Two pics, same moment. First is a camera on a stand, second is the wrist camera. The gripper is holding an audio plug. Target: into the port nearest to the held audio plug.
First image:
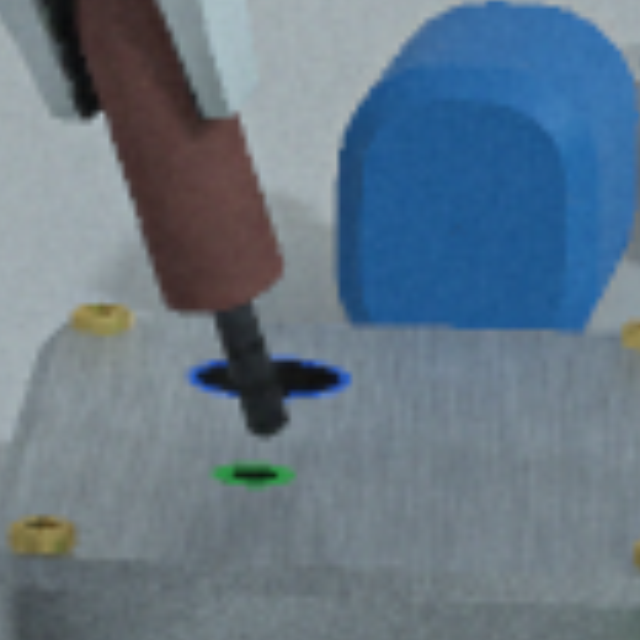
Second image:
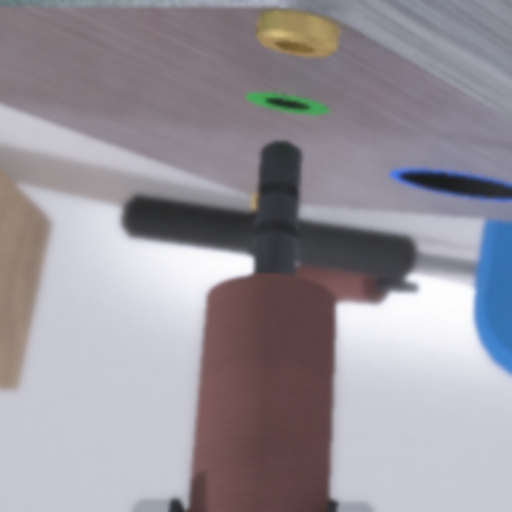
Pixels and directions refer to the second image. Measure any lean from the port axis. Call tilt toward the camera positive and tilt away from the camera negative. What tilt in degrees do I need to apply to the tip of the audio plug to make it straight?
+21°
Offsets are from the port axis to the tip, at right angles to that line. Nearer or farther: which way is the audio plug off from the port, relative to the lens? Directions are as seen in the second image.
Farther
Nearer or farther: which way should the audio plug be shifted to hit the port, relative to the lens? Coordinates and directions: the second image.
Nearer
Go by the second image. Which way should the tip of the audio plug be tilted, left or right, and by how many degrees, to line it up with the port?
Right, 6 degrees
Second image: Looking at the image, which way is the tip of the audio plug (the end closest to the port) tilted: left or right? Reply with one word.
left
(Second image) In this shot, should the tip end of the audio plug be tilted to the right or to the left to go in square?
It should be tilted to the right.
